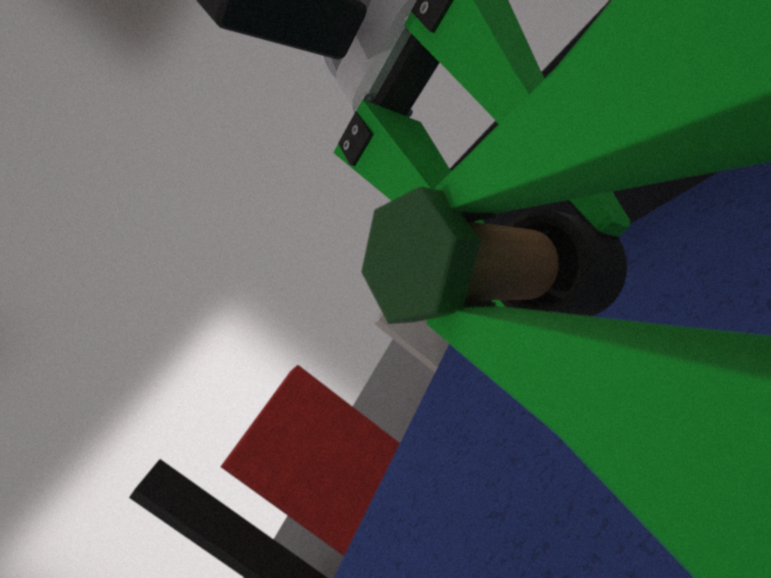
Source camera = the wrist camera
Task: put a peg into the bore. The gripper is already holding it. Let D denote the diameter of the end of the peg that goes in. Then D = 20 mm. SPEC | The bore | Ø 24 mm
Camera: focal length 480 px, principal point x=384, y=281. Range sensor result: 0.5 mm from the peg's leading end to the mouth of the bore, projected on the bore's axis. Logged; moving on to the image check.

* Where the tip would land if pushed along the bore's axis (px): x=527, y=264
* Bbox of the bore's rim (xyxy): [499, 222, 574, 306]
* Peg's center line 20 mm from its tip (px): x=481, y=262
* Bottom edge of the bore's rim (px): x=529, y=306
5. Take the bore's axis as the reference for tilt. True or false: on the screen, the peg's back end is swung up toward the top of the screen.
False
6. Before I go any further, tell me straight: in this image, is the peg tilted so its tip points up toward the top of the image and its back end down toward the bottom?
Yes
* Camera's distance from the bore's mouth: 14.3 cm
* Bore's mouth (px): x=534, y=264
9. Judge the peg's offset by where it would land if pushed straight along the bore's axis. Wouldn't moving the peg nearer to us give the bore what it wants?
Yes
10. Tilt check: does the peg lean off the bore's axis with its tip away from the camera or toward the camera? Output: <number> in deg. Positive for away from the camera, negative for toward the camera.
-1
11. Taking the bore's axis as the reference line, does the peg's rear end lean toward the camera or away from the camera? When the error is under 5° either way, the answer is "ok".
ok
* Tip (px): x=526, y=264
